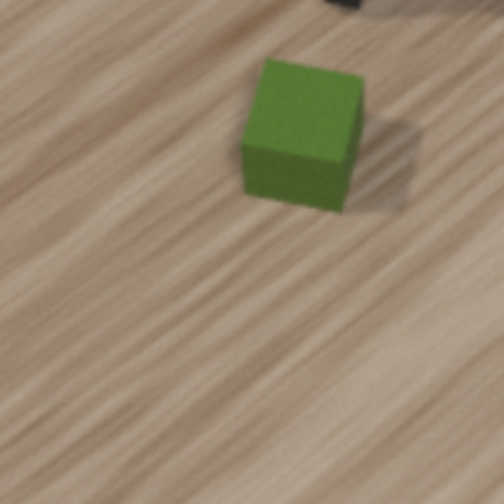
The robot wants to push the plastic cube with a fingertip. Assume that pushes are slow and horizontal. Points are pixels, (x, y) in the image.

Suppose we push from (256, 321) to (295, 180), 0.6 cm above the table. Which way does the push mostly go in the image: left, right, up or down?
up

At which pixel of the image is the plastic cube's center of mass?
(304, 136)

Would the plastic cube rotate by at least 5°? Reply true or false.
false
